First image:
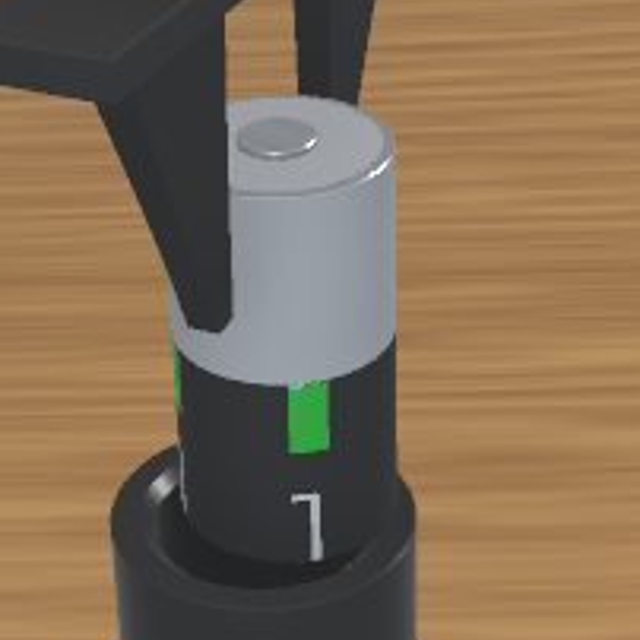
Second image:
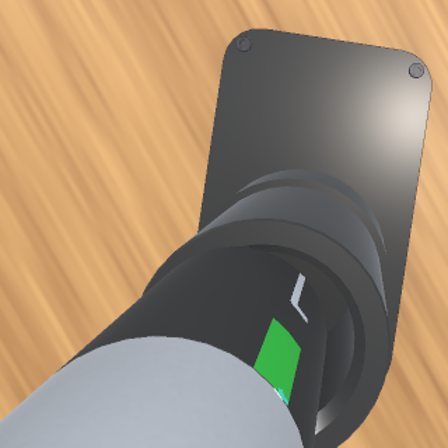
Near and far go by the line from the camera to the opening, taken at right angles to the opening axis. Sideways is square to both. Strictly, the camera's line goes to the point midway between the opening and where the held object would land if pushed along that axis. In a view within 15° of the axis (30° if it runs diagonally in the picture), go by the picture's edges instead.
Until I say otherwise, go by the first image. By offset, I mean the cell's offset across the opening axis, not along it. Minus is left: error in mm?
4 mm
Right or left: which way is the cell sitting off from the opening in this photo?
right
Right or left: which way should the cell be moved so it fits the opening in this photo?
left
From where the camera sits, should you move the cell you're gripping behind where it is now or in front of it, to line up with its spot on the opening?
In front
